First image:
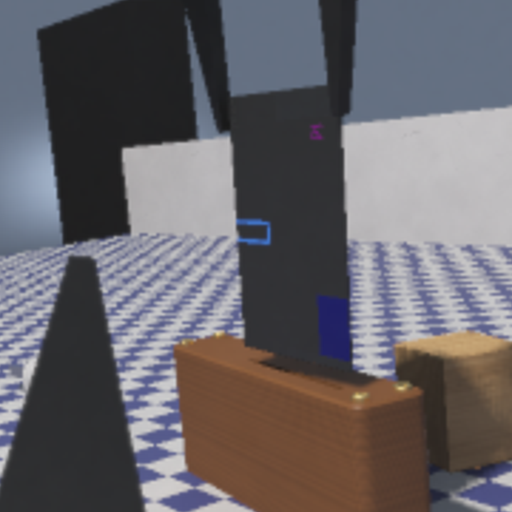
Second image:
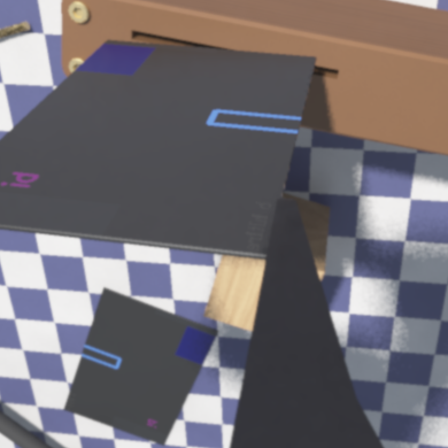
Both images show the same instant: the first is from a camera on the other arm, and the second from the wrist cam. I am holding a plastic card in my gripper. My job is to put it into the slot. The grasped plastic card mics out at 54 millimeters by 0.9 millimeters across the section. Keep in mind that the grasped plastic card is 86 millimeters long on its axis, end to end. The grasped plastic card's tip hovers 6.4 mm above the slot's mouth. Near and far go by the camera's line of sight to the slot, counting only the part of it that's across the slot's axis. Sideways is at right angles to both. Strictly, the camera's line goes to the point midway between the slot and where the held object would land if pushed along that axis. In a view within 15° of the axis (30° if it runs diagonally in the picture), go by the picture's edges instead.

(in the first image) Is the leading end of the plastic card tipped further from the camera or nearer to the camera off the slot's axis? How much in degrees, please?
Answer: 0°

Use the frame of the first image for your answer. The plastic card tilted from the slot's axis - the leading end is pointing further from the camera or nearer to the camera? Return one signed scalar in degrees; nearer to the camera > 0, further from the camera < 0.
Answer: 0

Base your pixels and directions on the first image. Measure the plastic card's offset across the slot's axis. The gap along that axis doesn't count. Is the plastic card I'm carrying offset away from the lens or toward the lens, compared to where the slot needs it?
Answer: It's offset toward the lens.

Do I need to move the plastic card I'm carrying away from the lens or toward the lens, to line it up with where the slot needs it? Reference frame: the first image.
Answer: I need to move it away from the lens.

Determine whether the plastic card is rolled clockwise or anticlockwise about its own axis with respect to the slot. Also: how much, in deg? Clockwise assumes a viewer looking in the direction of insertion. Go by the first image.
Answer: Anticlockwise, 7°

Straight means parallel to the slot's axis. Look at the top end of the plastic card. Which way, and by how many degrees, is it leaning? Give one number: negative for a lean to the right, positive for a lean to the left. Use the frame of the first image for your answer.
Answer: -2°

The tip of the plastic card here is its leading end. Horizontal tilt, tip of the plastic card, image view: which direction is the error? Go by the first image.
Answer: Left

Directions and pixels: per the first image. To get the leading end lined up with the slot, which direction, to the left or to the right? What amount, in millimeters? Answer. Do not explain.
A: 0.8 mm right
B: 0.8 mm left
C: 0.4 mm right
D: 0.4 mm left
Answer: B
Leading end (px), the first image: (294, 358)
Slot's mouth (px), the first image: (293, 373)
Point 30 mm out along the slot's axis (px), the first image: (285, 284)
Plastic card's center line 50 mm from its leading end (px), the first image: (286, 205)
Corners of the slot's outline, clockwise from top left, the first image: (248, 360), (254, 359), (346, 387), (339, 389)
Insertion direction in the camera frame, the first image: [0.12, 0.98, 0.16]
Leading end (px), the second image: (210, 49)
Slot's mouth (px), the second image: (234, 54)
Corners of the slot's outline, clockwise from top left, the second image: (131, 30), (339, 70), (337, 79), (131, 39)
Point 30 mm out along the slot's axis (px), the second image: (213, 96)
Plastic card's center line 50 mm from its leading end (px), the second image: (155, 134)
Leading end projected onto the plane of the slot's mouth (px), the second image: (215, 41)
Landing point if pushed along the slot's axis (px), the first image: (296, 377)

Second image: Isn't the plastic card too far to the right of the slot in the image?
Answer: No

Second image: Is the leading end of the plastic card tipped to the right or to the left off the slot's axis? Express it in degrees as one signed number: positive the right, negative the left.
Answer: 1
